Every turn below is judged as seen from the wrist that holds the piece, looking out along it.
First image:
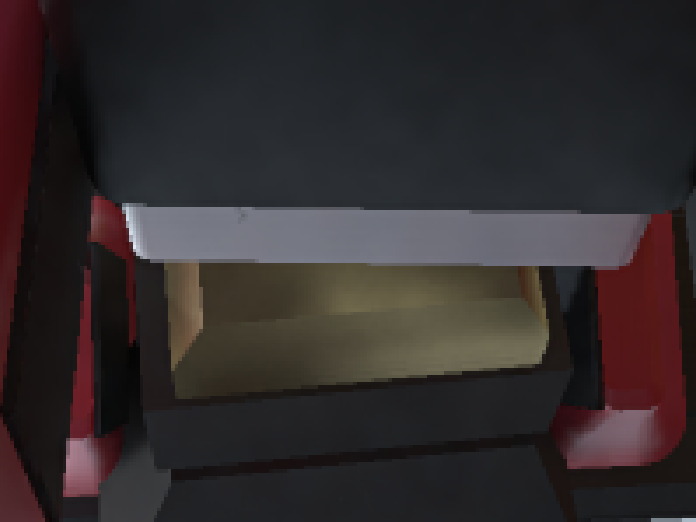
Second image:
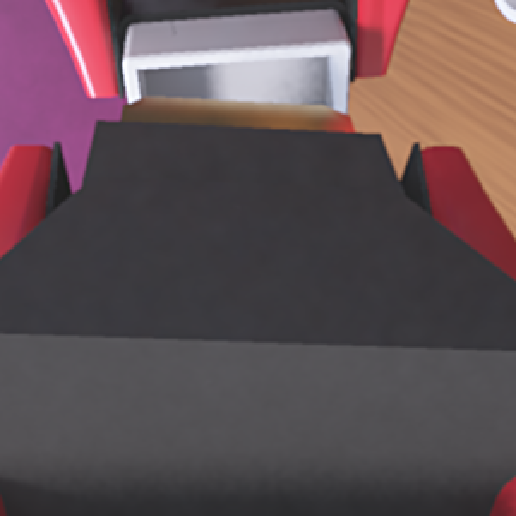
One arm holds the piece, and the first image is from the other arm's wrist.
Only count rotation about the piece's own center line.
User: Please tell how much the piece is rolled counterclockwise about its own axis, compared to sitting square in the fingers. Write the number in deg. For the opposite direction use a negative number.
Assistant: -3
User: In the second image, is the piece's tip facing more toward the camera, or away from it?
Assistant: away
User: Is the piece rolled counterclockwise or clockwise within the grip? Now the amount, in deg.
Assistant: 3 degrees clockwise
